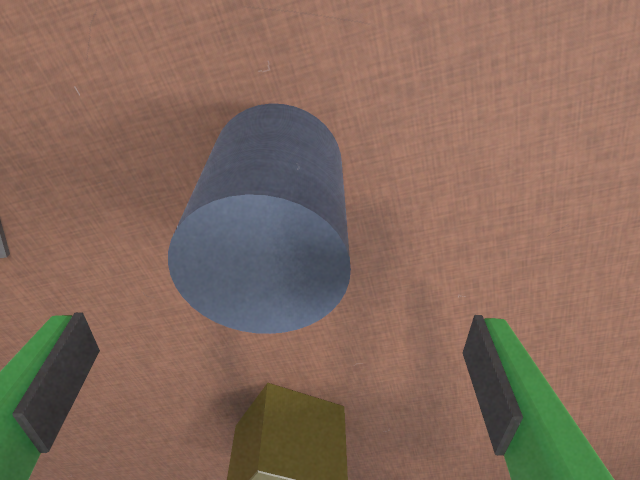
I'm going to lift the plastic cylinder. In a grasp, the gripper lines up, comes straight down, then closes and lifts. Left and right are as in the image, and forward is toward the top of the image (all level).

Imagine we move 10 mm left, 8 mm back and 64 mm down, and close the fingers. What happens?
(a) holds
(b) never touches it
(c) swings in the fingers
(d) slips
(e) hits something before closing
a

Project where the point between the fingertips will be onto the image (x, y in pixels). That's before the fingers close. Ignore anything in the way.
[266, 220]

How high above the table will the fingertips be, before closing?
37 mm
